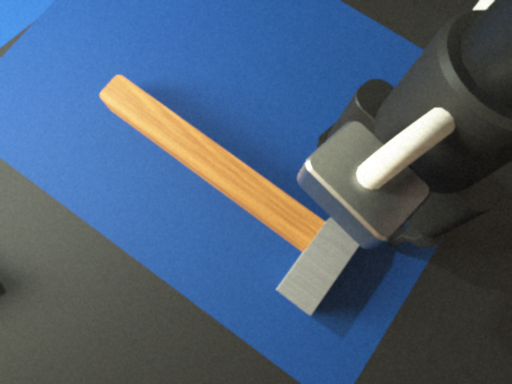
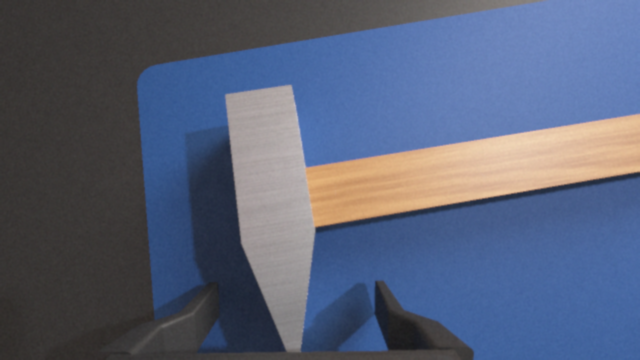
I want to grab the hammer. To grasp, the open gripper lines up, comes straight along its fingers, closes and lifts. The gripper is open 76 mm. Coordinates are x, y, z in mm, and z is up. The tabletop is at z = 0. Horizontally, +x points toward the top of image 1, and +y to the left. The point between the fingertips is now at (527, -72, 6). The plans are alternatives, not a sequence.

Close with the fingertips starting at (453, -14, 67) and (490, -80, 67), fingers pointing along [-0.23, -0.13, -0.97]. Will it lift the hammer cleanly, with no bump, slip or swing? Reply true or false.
false

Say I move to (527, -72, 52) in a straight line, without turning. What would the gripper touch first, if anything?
Nothing
